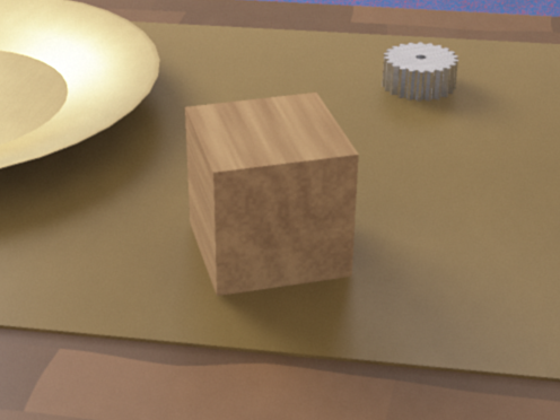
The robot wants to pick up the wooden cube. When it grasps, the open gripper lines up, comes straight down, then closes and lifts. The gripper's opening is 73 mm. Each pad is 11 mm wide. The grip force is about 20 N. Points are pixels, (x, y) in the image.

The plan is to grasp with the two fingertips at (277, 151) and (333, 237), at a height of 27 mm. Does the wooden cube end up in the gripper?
Yes.
